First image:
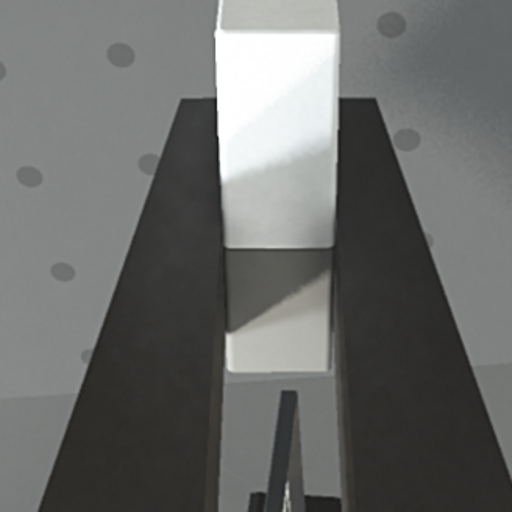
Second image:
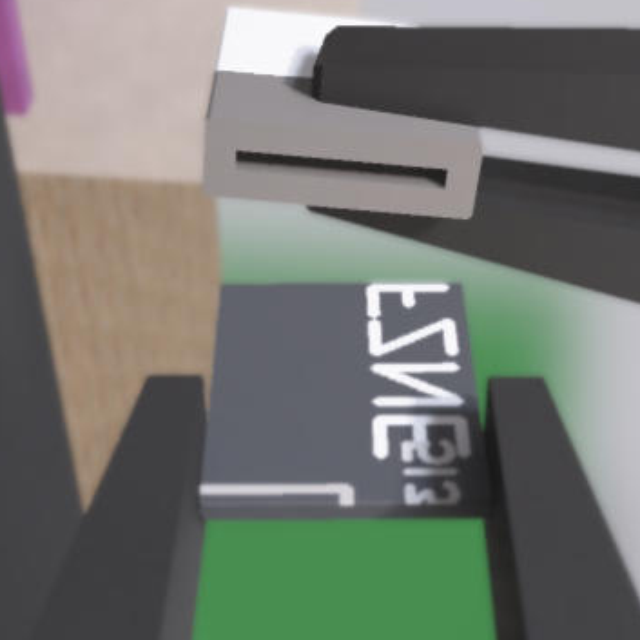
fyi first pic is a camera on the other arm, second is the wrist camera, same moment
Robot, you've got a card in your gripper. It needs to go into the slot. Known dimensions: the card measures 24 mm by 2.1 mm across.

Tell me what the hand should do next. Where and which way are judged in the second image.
Swing the card's rear end 3° nearer to the camera, pivoting on its leading end. Turn it 5° clockwise, as seen from its rear end. Then push it straight in.

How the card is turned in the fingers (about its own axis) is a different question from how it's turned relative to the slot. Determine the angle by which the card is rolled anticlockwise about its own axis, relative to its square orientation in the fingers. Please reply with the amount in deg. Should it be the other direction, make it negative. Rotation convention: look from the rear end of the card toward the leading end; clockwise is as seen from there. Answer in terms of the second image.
0
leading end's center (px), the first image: (280, 458)
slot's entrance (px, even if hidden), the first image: (279, 271)
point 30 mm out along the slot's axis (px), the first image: (279, 479)
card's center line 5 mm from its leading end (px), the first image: (282, 490)
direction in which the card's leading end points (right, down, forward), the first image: [-0.06, -0.88, -0.48]
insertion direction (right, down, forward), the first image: [0.00, -0.87, -0.49]
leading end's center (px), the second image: (341, 290)
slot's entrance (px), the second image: (341, 169)
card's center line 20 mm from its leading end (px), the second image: (343, 418)
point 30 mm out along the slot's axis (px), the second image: (341, 308)
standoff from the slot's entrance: 26.5 mm
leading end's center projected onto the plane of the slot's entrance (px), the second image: (341, 170)
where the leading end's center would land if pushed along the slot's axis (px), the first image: (279, 271)

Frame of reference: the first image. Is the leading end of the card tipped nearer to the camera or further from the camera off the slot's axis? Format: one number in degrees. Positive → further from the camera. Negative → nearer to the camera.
+1

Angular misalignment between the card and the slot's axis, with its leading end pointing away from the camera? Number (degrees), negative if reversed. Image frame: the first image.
+1
